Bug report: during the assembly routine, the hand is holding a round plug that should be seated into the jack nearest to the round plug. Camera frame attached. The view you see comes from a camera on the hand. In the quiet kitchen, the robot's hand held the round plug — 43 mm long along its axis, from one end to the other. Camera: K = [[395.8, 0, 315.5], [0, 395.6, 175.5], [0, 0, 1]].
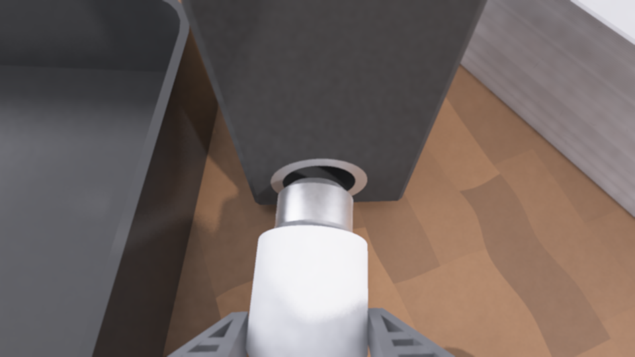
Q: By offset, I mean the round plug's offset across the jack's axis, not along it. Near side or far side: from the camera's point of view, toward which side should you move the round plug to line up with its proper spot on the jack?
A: Far side

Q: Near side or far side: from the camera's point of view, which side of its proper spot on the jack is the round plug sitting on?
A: Near side

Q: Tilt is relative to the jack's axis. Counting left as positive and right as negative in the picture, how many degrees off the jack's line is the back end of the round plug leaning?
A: 4.5°

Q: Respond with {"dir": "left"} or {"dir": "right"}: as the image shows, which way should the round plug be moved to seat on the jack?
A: {"dir": "right"}

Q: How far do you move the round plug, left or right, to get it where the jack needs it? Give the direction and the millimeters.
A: 0.8 mm right
